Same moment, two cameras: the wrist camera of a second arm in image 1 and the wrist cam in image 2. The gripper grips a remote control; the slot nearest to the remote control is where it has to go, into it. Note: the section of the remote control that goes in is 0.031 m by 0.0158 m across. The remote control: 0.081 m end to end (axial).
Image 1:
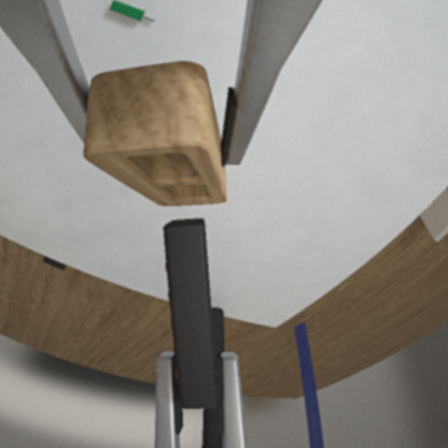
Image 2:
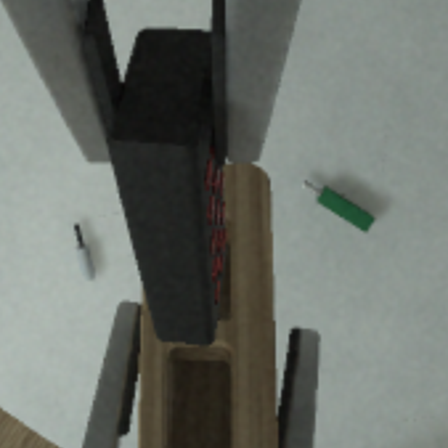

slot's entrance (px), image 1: (187, 193)
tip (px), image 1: (185, 220)
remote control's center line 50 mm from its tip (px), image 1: (194, 333)
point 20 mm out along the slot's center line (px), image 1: (188, 237)
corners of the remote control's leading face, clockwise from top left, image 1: (165, 224), (172, 219), (202, 217), (201, 221)
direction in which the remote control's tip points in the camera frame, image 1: [-0.08, -0.99, 0.13]
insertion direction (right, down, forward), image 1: [-0.03, -0.95, 0.30]
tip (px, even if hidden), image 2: (192, 293)
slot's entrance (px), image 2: (200, 264)
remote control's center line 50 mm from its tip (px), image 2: (177, 185)
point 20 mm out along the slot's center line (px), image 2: (197, 240)
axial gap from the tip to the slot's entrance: 13.9 mm
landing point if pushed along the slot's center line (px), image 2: (194, 307)
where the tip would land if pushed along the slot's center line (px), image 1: (184, 187)
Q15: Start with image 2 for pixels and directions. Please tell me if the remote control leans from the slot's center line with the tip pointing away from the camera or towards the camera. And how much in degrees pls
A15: towards, 10°
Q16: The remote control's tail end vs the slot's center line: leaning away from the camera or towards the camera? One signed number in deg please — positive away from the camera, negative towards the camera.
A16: 10
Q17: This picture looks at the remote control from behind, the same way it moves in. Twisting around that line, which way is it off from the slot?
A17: Clockwise.
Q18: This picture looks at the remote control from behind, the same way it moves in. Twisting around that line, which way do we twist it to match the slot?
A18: Counterclockwise.
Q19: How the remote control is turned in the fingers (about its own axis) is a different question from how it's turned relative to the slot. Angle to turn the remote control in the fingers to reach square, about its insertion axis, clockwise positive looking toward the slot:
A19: -6°
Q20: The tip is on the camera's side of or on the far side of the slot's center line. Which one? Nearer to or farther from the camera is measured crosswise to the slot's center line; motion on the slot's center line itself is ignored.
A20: camera's side
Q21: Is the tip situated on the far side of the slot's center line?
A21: no
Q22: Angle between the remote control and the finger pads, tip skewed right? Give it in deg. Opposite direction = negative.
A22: 1
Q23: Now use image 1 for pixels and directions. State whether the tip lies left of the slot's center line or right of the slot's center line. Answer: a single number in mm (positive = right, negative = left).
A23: -0.9
